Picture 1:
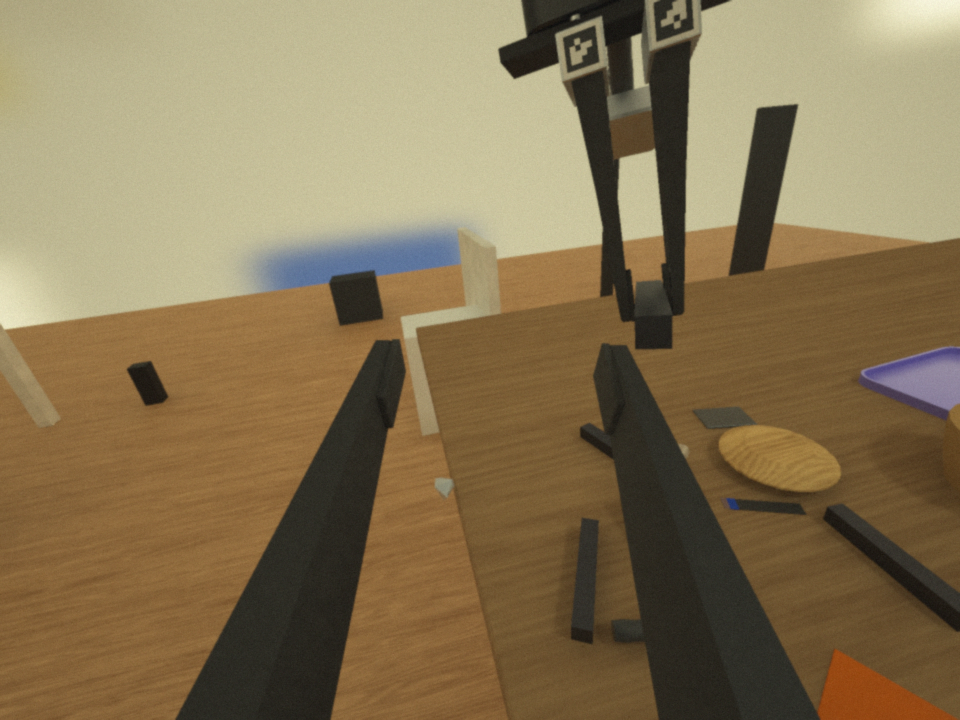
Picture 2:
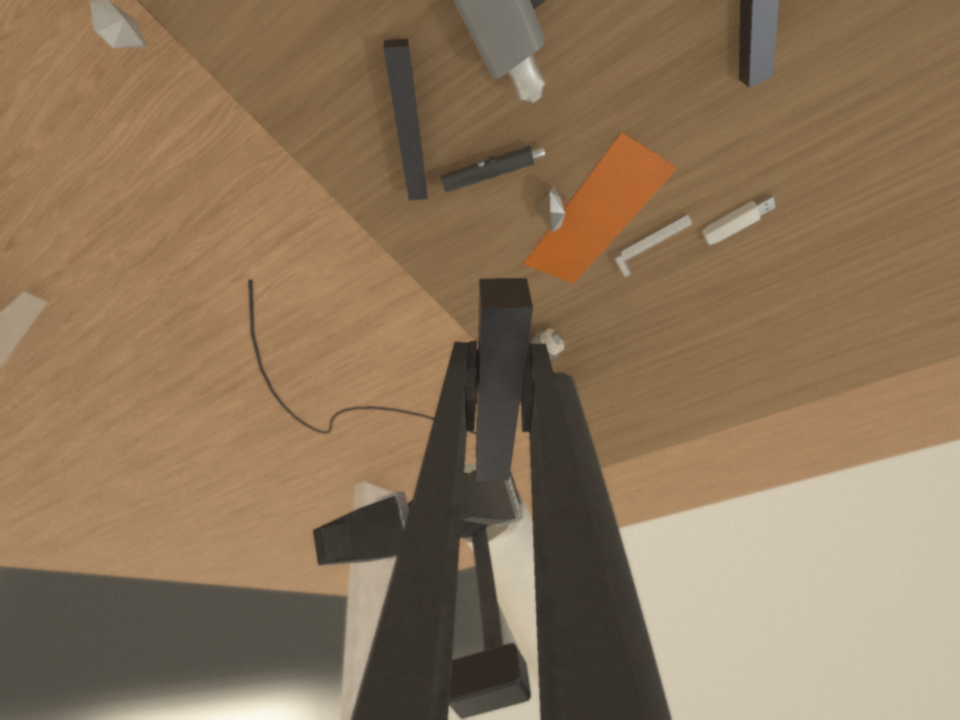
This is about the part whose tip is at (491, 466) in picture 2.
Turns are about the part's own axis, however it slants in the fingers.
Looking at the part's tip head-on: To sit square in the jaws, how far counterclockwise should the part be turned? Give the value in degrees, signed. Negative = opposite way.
5

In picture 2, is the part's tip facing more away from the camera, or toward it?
away
